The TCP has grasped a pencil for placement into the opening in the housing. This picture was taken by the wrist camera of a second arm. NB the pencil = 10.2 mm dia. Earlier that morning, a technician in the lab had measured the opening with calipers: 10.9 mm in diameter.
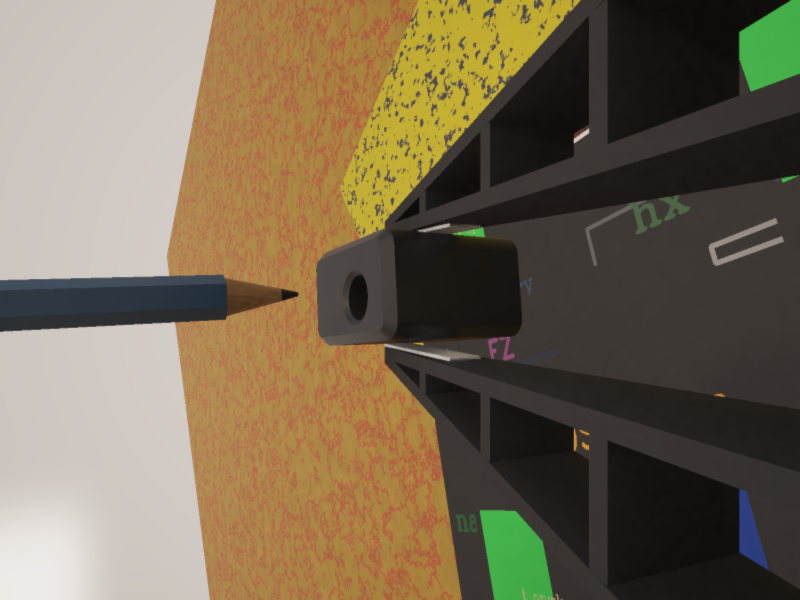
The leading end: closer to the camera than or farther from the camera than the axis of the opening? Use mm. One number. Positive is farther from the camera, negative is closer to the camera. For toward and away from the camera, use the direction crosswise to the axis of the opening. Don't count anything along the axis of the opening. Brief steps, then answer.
Leading end at (298, 294), opening at (354, 297)
Gap along the axis ≈ 13.0 mm
Pushed straight in, it lands at (347, 295)
Its miss has a component of 7.4 px farther from the camera
Scale that way ≈ 1.88 px/mm
Offset = 7.4 / 1.88 = 3.9 mm
So: 3.9
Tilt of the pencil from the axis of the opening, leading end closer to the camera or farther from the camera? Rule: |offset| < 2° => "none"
Closer
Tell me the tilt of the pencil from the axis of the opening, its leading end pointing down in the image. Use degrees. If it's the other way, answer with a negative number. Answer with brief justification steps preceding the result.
Leading end at (298, 294)
50 mm back along its center line: (53, 303)
If it were straight, that would be at (51, 290)
The difference has a component of 13.9 px down in the image
At about 5.1 px/mm, that's 13.9 / 5.1 = 2.7 mm
Its back end leans asin(2.7 / 50) = 3° that way, so its leading end points up in the image
So: -3
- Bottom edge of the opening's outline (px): (354, 320)
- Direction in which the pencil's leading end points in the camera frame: [0.92, -0.04, 0.39]
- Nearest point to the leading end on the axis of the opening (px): (304, 296)
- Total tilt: 9°
